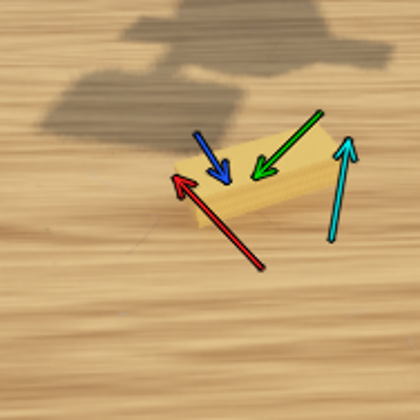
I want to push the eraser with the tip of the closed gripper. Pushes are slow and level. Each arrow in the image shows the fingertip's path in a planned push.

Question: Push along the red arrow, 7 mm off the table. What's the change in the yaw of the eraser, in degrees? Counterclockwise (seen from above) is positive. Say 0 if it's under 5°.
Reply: -40
